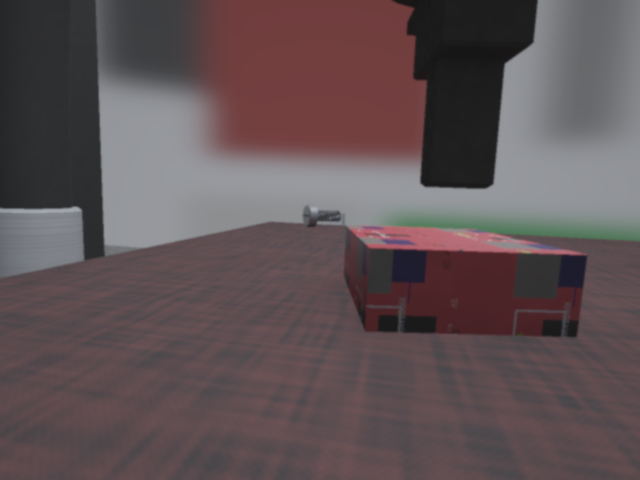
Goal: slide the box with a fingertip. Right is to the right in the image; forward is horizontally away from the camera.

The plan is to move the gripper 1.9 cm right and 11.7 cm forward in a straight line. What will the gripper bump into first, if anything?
Nothing
